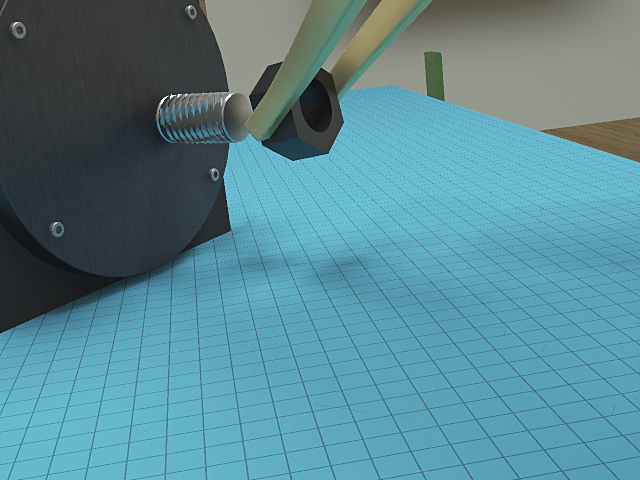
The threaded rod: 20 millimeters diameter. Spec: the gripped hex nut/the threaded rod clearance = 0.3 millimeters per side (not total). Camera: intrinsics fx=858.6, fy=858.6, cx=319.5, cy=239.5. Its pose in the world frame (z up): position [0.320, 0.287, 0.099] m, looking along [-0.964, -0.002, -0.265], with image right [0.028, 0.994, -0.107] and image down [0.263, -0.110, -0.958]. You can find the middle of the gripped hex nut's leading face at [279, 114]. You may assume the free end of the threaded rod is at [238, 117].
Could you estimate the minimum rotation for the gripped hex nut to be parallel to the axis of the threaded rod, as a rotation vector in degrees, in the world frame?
[-8, 5, 0]
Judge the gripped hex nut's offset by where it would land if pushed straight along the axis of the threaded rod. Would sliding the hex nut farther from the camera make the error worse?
Yes
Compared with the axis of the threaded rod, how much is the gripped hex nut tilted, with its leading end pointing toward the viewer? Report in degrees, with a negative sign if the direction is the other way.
-1
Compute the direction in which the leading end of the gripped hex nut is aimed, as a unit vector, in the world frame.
[-0.54, -0.82, -0.17]
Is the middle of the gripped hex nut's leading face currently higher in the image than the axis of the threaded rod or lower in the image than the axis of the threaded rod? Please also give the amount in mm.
higher, 0.8 mm
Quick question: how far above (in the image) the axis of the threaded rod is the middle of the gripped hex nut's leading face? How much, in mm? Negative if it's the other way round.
0.8
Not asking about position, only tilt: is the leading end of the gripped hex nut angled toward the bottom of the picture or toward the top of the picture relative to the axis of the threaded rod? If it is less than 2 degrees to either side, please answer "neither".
down
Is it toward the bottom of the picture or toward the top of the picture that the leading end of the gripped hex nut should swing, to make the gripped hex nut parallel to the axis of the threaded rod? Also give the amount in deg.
up, 10 degrees
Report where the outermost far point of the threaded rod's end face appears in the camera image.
[252, 116]
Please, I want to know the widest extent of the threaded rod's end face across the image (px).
47 px
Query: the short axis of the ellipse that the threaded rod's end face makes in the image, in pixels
29 px
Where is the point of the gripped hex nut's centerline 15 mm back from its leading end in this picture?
[311, 106]
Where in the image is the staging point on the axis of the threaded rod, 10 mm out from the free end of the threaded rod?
[259, 116]
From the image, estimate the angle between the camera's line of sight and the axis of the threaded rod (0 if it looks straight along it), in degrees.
52 degrees
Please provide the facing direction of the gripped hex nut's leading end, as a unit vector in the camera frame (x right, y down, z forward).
[-0.81, 0.11, 0.57]
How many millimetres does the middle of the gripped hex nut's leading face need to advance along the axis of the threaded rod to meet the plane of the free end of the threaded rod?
15.9 mm
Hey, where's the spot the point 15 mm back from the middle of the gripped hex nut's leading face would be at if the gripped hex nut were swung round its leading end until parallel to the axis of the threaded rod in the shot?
[312, 113]
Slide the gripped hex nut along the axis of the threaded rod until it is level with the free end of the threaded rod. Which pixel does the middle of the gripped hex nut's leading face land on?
[246, 115]
